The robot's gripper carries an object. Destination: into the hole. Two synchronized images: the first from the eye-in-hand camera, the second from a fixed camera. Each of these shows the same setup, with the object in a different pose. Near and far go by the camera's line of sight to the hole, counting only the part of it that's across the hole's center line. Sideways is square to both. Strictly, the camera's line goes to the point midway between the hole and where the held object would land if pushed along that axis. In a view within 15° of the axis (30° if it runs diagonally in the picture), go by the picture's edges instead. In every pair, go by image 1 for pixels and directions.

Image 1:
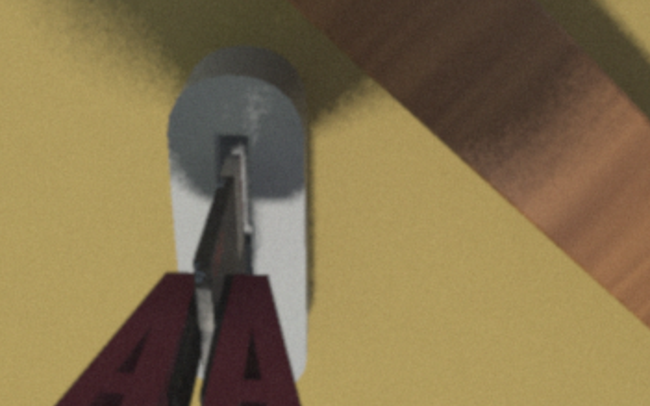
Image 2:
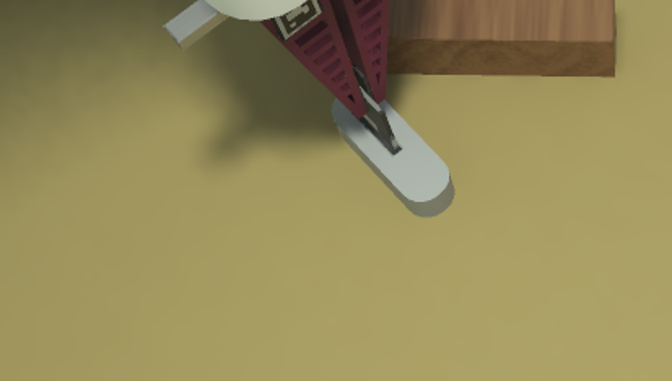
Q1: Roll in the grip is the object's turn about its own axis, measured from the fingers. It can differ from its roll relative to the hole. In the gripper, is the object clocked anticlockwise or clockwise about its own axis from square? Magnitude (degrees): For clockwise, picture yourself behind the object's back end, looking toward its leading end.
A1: 0°

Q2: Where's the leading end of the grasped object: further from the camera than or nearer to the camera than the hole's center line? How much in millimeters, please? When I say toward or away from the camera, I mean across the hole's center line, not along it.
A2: Further, 1 mm

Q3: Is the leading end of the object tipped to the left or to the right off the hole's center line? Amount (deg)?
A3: 0°

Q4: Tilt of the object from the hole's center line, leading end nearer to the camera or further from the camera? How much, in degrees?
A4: 0°

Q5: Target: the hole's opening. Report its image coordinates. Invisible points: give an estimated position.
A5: (236, 212)

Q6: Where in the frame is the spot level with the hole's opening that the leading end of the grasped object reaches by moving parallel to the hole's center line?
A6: (238, 216)

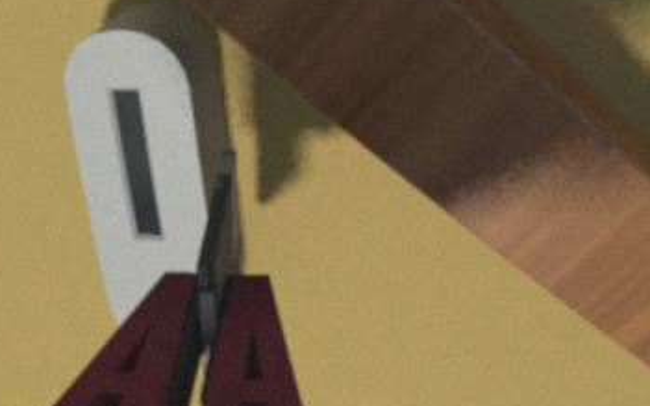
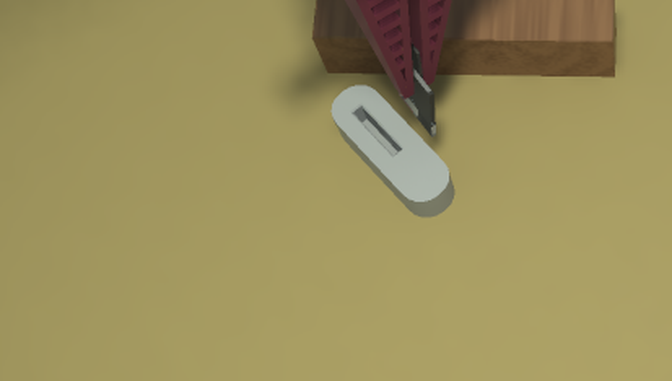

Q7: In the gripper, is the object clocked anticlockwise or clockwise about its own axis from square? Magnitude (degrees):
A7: Clockwise, 2°

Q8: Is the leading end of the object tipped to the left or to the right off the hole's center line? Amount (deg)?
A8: Left, 7°

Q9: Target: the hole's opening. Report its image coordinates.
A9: (136, 167)

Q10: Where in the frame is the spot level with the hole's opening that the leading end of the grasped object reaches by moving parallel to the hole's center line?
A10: (235, 209)

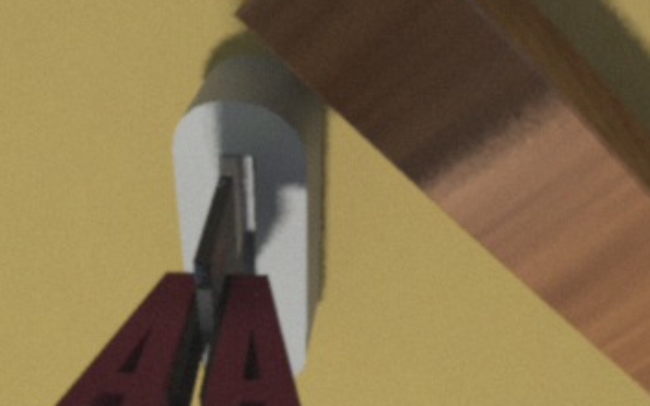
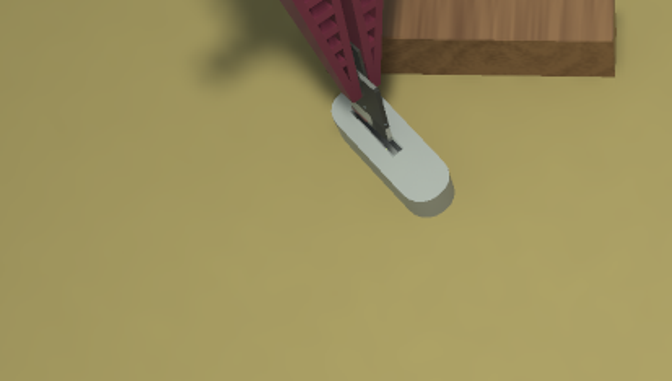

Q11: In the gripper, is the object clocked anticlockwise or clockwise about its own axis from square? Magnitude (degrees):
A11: 0°

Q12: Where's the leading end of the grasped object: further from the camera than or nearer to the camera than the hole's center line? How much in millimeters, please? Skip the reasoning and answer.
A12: Nearer, 2 mm

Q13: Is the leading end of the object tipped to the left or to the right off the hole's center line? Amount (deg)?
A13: Left, 4°

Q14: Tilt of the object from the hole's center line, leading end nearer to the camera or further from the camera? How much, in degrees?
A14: Further, 11°

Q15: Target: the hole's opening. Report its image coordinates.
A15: (239, 226)

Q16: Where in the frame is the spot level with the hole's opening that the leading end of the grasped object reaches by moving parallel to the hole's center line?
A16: (238, 214)

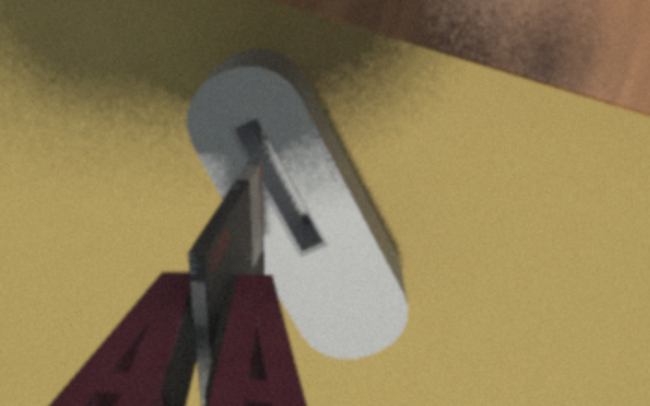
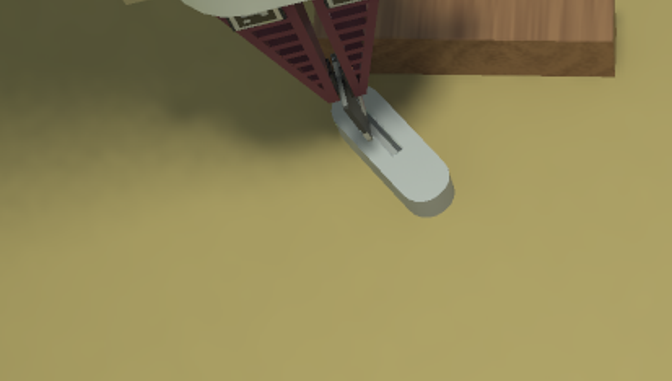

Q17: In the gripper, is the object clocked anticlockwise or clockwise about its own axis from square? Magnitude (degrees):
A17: 0°

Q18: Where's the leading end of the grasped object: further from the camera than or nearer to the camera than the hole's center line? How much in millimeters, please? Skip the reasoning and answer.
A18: Further, 1 mm

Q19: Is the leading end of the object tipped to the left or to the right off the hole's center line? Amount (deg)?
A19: Right, 6°

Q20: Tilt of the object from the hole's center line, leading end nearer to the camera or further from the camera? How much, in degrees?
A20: Nearer, 3°

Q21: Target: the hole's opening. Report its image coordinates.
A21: (279, 188)

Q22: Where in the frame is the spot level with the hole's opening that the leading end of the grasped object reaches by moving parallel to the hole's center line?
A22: (267, 192)

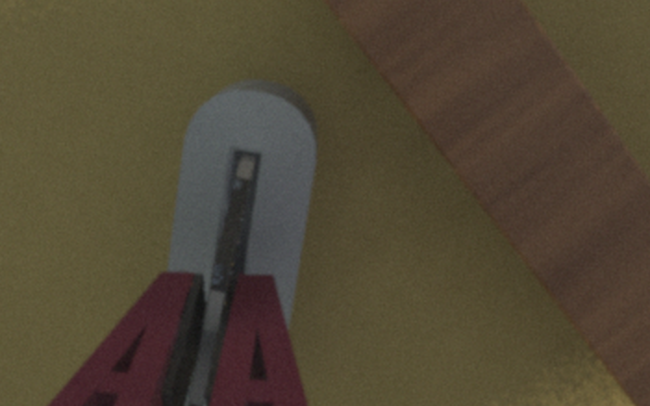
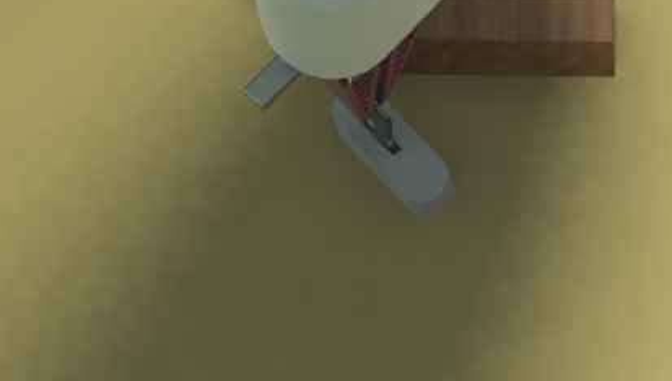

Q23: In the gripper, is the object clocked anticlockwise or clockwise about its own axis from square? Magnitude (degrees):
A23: Clockwise, 13°

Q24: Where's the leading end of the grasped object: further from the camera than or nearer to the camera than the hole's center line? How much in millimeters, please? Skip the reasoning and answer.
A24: Nearer, 2 mm

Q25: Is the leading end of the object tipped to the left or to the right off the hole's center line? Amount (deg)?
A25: Left, 5°

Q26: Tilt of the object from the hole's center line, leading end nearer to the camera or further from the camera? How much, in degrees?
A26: Nearer, 11°

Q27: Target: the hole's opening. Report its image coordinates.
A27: (236, 230)

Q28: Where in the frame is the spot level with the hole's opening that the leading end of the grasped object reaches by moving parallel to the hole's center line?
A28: (237, 217)

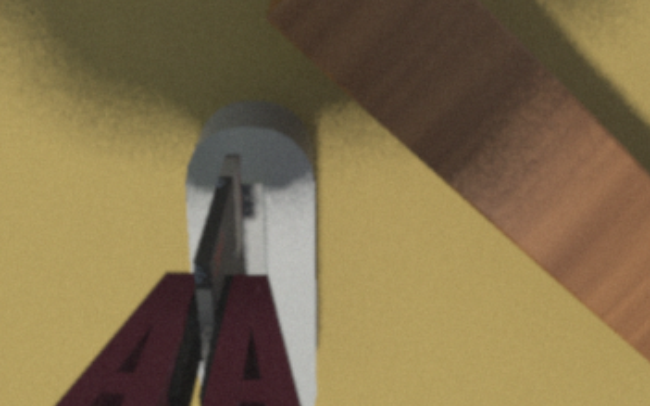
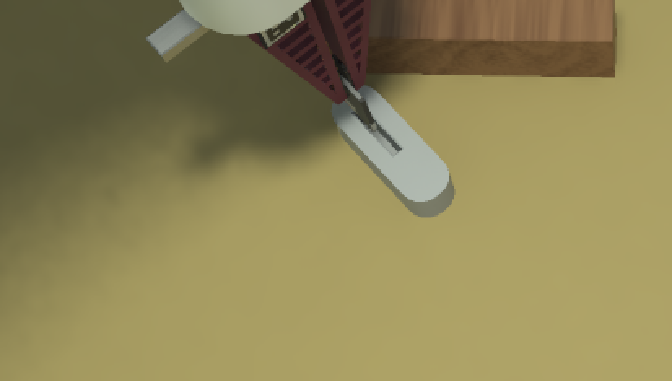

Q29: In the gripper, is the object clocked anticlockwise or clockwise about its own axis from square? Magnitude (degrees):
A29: 0°

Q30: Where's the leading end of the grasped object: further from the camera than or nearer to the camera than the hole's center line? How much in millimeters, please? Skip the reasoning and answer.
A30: Nearer, 9 mm

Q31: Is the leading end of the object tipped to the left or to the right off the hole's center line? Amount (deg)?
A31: Right, 1°

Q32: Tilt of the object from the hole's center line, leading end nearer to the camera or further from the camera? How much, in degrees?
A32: Nearer, 5°

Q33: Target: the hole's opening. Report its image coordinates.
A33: (250, 256)

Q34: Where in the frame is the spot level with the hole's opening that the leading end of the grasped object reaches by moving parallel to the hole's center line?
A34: (238, 207)
